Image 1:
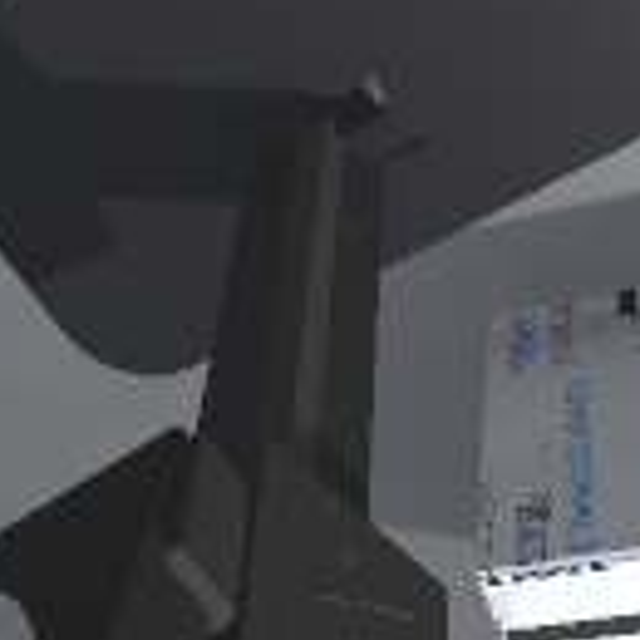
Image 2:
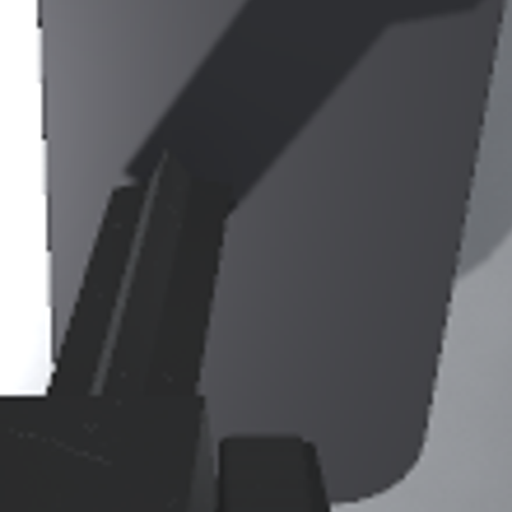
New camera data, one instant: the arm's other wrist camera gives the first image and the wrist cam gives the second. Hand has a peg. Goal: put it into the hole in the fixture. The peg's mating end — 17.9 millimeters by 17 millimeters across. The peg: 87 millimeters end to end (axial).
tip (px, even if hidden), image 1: (316, 166)
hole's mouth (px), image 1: (351, 136)
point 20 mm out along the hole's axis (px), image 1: (328, 216)
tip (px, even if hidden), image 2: (174, 201)
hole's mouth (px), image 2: (173, 221)
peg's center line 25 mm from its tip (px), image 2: (152, 294)
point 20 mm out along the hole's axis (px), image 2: (177, 295)
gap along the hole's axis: 3.1 mm
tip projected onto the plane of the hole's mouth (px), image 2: (174, 191)
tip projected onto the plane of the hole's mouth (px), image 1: (319, 154)
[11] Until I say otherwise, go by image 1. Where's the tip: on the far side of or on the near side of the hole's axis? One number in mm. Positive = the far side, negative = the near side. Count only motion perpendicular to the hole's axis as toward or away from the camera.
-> 4.2
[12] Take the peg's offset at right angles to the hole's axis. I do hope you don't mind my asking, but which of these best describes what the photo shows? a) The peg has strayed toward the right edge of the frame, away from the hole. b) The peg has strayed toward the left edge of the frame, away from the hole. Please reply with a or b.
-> b
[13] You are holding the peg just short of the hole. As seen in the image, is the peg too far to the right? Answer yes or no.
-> No
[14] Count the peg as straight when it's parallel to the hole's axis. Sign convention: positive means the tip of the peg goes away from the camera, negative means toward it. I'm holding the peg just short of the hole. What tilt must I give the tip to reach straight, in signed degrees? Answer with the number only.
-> 5
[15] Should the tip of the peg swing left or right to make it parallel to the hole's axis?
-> right
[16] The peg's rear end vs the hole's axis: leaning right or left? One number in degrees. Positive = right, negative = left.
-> 6
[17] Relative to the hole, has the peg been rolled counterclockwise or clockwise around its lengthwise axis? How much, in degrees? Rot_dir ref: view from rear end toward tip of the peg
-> counterclockwise, 7°
